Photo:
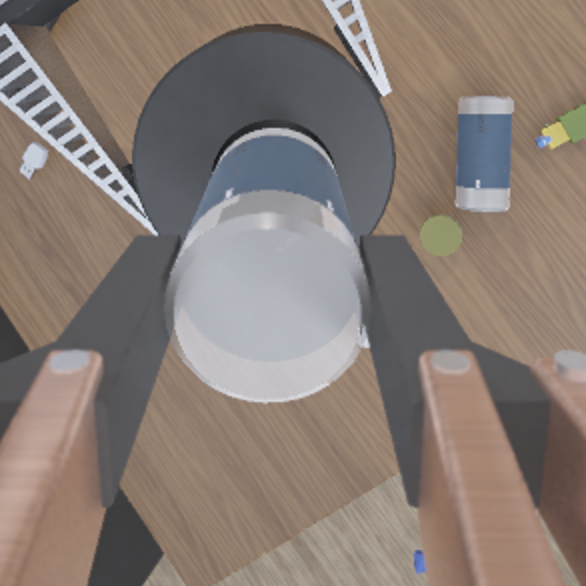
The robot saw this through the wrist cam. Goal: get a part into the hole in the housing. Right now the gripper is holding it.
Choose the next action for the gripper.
It's lined up and straight, so push it straight in.
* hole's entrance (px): [274, 181]
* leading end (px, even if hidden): [275, 188]
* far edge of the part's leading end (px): [271, 240]
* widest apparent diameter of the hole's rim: 125 px
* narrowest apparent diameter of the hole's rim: 120 px
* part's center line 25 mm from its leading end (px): [273, 216]
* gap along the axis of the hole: 6.1 mm
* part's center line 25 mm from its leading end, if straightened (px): [273, 217]
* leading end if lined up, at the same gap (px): [273, 187]
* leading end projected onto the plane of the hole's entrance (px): [275, 182]
